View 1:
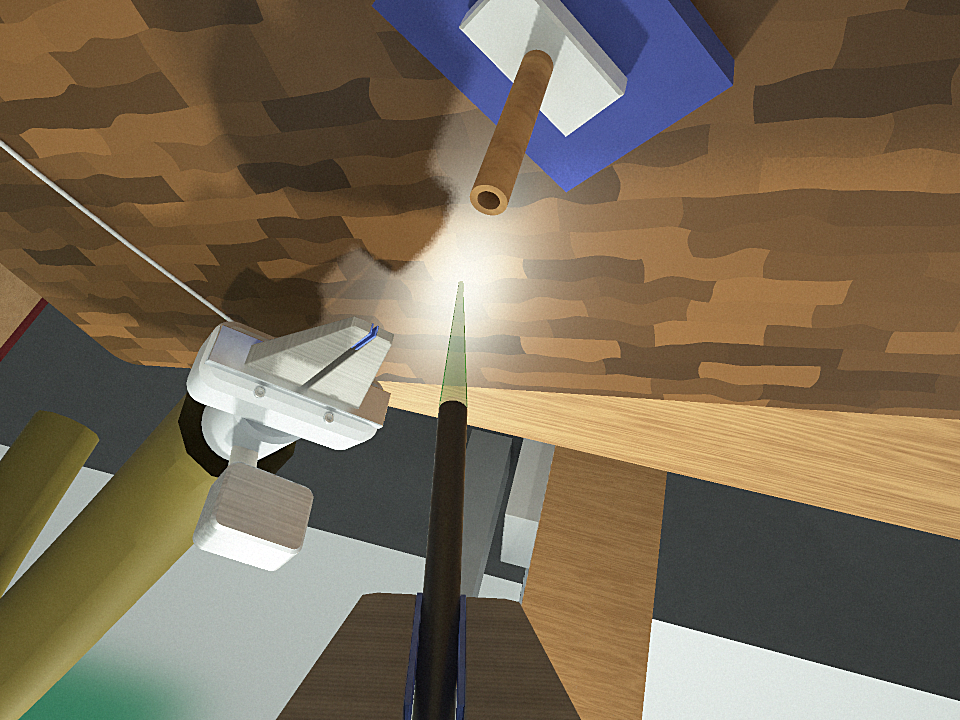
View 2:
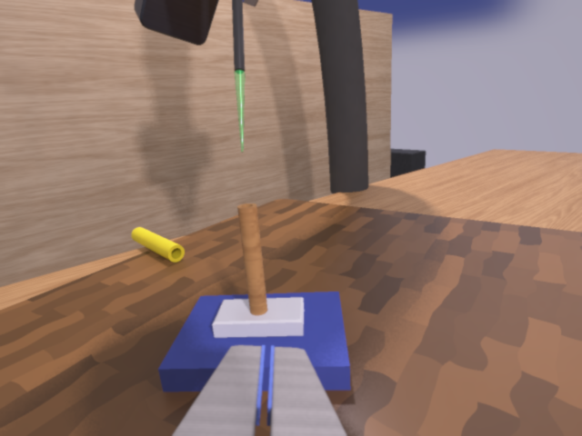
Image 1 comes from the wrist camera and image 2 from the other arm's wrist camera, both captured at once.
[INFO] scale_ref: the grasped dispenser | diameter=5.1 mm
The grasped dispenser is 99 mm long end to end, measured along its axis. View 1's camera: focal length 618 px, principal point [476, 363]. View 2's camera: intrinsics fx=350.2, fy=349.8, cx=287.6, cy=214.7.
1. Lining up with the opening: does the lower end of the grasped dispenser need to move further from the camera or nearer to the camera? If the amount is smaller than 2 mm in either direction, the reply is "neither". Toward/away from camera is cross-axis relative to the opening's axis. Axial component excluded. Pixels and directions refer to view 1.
neither

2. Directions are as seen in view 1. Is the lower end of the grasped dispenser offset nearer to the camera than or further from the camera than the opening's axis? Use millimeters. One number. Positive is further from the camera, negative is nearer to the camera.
0.6

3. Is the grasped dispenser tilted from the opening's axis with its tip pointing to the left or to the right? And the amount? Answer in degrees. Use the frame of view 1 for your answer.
9° left

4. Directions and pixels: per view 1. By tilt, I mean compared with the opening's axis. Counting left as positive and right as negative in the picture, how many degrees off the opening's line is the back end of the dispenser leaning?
-9°

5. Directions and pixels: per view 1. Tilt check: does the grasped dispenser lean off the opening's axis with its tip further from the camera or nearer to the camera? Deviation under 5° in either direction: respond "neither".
further
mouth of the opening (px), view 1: [488, 200]
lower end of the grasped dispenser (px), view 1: [460, 282]
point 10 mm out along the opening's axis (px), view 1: [478, 229]
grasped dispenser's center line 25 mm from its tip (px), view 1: [456, 358]
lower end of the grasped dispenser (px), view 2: [242, 152]
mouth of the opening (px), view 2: [247, 205]
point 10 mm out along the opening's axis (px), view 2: [244, 185]
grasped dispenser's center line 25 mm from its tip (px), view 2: [240, 99]
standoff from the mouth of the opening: 26.1 mm
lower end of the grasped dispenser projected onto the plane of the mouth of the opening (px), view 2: [248, 206]
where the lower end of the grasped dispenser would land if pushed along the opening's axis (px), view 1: [489, 202]
